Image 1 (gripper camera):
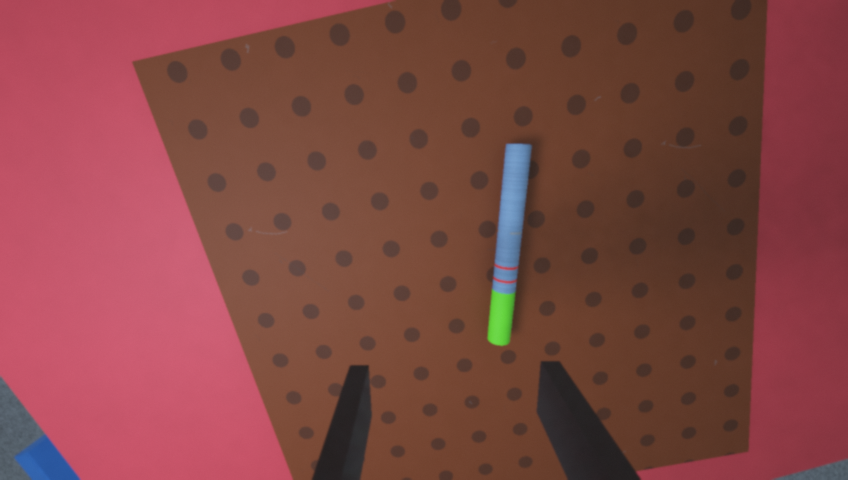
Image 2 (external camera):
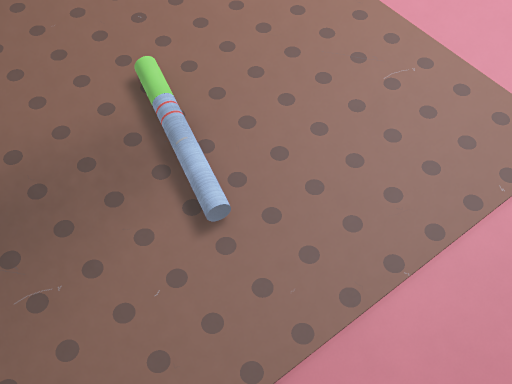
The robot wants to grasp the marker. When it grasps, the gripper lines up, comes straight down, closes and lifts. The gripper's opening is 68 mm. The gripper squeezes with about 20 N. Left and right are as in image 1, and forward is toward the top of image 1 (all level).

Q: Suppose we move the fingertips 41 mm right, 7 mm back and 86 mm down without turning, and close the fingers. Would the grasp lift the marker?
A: No
